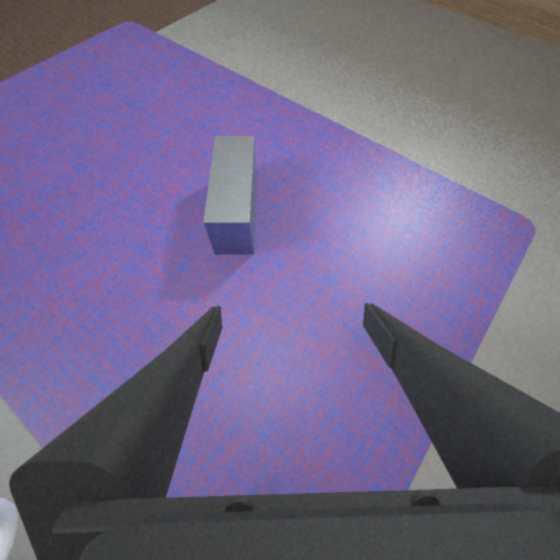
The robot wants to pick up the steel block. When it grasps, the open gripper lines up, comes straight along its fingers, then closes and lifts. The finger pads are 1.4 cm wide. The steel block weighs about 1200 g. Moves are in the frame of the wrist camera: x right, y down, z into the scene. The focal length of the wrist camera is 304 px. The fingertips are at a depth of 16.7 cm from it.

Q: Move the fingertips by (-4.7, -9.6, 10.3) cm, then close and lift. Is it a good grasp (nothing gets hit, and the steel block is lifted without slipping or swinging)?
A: Yes

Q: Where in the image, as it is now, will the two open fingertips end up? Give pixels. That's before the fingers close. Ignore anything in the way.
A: (190, 195) and (278, 194)

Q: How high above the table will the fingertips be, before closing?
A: 2.5 cm

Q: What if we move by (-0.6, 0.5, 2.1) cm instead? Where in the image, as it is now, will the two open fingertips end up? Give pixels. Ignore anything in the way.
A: (218, 321) and (344, 318)

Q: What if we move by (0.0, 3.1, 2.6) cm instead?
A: (229, 361) and (352, 358)

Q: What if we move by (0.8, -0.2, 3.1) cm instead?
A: (242, 307) and (362, 305)

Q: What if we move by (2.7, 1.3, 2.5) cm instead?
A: (271, 332) and (394, 329)
